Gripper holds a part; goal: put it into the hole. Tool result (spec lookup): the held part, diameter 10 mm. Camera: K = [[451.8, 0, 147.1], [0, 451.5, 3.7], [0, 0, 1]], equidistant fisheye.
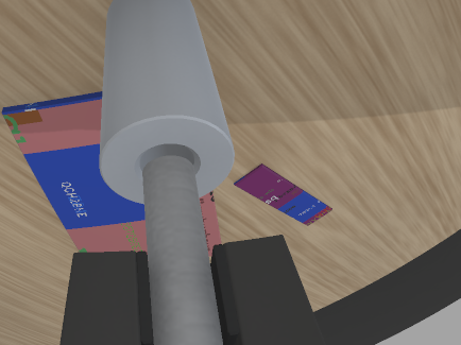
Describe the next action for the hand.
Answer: It's lined up and straight, so push it straight in.
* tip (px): (168, 172)
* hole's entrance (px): (167, 166)
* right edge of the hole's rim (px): (195, 163)
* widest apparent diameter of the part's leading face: 52 px
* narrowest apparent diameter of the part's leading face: 32 px
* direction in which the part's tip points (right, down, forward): [-0.05, -0.49, 0.87]
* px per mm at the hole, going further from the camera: 3.3
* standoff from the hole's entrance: 1.5 mm
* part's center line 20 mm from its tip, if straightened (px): (178, 260)
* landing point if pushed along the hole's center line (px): (167, 166)
